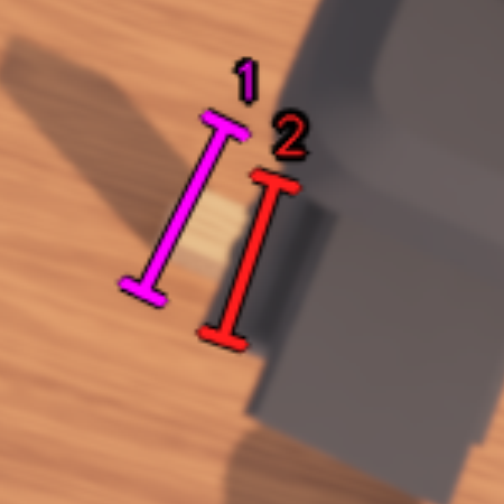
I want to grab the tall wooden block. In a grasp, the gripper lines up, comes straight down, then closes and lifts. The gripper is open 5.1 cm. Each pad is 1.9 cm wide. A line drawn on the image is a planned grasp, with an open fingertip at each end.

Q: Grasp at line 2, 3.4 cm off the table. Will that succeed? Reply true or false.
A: true
